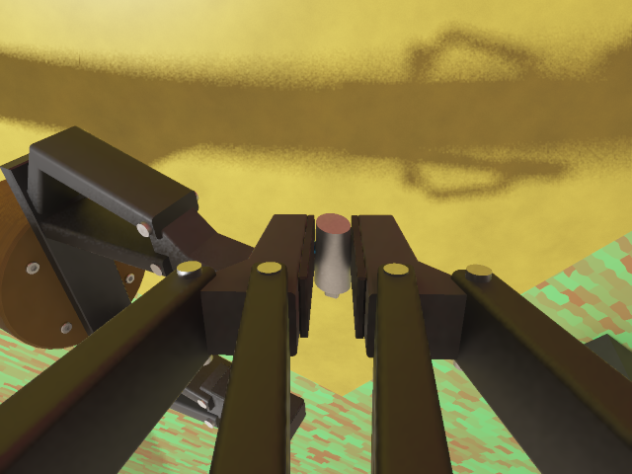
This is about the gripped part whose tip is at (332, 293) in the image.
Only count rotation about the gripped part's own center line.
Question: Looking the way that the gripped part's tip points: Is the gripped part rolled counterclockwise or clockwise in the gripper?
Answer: Clockwise

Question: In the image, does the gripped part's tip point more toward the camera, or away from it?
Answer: Away

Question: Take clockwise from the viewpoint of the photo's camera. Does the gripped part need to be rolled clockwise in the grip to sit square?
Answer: No
